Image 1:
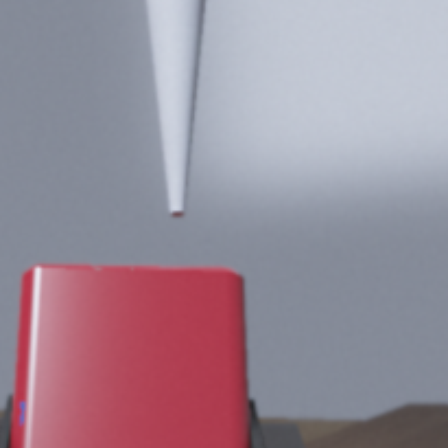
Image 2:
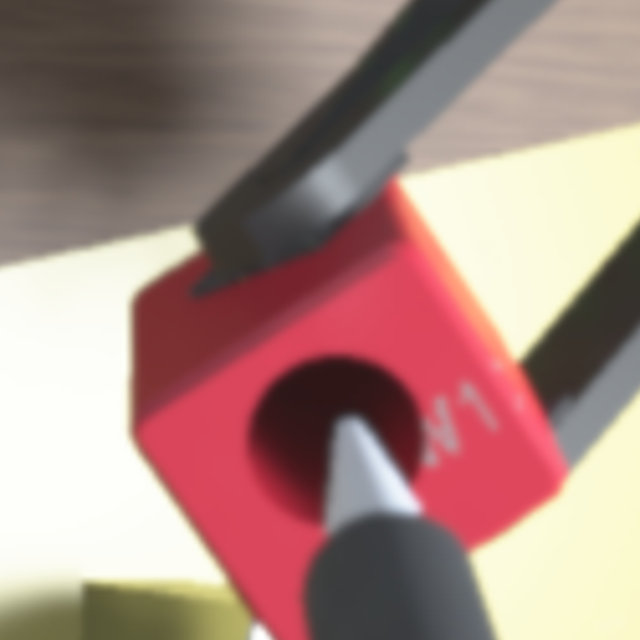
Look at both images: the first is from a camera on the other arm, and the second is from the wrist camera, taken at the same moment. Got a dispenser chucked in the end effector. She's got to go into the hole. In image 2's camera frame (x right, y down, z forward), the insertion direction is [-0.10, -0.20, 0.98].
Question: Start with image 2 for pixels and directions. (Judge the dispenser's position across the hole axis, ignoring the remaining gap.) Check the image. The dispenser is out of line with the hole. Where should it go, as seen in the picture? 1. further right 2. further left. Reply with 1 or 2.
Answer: 2
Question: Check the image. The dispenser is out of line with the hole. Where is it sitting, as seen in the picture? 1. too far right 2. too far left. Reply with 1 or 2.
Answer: 1
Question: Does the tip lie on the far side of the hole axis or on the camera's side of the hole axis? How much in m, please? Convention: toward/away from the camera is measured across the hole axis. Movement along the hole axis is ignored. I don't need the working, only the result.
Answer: Camera's side, 0.004 m
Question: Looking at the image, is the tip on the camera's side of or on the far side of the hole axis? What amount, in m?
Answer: Camera's side, 0.004 m
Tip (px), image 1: [177, 214]
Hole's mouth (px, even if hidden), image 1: [146, 318]
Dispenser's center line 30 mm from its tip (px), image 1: [176, 25]
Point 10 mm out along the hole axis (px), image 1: [147, 246]
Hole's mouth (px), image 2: [336, 441]
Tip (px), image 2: [349, 430]
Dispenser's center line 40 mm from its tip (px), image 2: [391, 600]
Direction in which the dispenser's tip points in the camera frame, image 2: [-0.10, -0.20, 0.98]
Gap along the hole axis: 0.013 m
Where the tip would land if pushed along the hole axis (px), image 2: [338, 386]
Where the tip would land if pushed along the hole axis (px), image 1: [178, 309]
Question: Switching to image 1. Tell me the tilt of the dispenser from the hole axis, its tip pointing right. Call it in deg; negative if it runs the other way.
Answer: 0
